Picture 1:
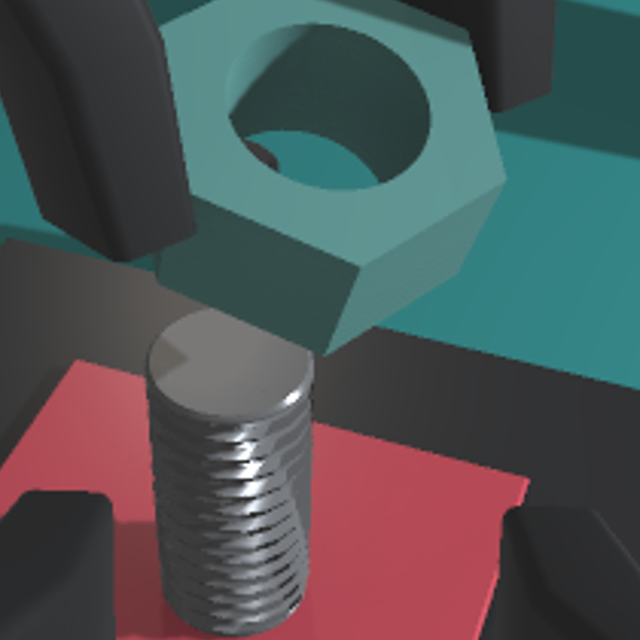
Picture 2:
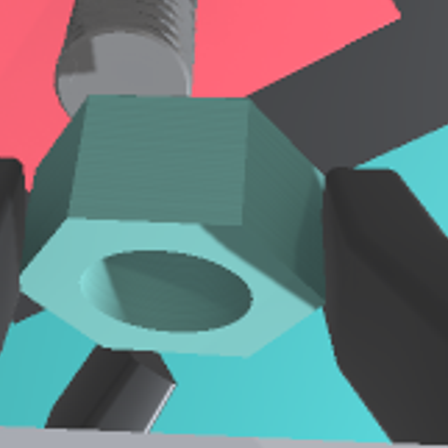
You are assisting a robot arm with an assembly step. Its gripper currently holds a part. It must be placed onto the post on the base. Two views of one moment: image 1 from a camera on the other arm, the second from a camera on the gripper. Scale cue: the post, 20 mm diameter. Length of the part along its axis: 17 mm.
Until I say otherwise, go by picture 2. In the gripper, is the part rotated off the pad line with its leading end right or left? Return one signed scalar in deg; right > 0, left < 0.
4

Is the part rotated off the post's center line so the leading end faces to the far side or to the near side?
Near side

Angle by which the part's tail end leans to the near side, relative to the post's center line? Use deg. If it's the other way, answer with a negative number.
-20

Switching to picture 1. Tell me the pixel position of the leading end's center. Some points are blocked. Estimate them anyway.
x=296, y=206

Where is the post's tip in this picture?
x=229, y=358

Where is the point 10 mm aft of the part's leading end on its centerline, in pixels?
x=314, y=148

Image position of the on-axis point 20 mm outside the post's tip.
x=225, y=217

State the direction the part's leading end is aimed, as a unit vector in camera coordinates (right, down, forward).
[-0.15, 0.46, 0.88]

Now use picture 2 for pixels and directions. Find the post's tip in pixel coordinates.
x=122, y=88

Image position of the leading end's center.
x=178, y=172

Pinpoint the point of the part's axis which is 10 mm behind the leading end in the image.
x=171, y=241

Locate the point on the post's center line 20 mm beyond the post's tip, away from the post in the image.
x=108, y=173

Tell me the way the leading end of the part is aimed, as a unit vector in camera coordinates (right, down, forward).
[0.12, -0.78, 0.61]

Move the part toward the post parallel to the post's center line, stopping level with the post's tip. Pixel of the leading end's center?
x=183, y=95

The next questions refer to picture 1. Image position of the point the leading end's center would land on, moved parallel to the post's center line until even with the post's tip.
x=294, y=332
